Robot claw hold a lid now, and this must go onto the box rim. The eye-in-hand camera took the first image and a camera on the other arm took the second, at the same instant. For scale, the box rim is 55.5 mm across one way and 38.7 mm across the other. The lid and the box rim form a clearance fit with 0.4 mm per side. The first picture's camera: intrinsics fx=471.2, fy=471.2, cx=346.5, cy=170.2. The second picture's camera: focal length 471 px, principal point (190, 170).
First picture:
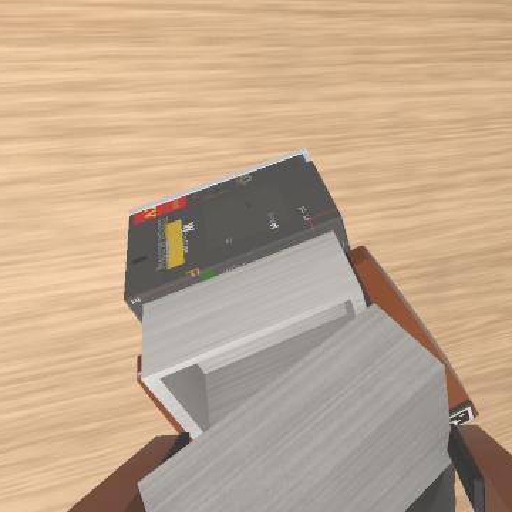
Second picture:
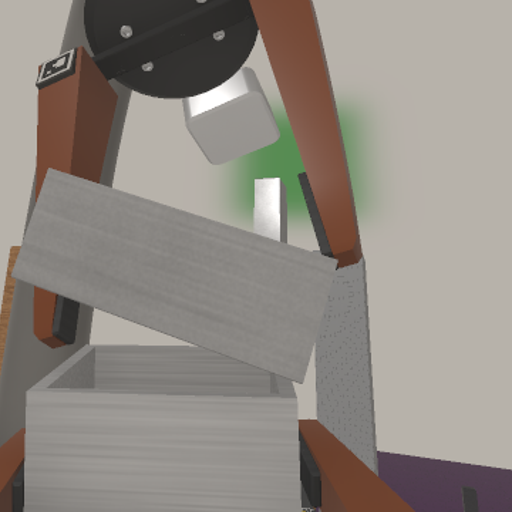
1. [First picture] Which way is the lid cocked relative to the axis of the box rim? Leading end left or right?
left

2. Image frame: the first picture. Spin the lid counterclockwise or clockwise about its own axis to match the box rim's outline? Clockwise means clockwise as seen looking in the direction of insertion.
counterclockwise

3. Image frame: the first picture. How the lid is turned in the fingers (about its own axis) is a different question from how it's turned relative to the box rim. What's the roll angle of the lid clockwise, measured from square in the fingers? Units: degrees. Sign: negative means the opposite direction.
-13

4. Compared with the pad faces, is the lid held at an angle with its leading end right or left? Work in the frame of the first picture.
left

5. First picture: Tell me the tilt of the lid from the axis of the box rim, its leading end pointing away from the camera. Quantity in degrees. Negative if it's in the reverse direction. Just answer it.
4

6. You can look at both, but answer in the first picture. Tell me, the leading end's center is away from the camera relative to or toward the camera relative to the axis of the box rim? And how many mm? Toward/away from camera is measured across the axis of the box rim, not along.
away, 3.7 mm

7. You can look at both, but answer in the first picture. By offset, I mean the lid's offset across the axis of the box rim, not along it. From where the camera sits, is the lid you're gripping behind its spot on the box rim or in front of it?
Behind

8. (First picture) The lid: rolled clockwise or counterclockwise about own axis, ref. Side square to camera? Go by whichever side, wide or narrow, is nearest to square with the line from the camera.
clockwise

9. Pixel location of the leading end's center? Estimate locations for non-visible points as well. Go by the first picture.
(293, 430)

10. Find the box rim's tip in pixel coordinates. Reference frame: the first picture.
(277, 374)

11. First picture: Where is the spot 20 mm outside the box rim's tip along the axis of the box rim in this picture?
(295, 448)

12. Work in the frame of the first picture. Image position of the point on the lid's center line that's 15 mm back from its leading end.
(327, 481)

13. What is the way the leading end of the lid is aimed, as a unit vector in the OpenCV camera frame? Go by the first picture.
[-0.60, -0.37, 0.71]

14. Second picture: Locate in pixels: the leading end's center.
(168, 310)

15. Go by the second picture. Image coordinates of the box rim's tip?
(171, 366)

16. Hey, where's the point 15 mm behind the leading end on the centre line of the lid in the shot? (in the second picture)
(187, 250)

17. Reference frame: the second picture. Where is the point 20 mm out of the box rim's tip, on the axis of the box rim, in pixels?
(171, 282)

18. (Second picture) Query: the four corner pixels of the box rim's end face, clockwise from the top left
(26, 391), (86, 344), (280, 347), (297, 398)

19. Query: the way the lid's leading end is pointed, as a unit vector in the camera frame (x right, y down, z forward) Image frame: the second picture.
[-0.30, 0.95, -0.09]

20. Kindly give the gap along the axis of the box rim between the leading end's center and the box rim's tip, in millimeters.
13.8 mm

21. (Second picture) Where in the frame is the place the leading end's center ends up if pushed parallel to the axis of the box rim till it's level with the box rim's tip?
(169, 370)

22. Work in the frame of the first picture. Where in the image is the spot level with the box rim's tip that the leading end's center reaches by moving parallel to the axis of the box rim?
(281, 381)

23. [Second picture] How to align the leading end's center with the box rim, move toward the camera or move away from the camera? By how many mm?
away, 3.6 mm

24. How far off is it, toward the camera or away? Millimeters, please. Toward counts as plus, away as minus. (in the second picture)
+3.6 mm
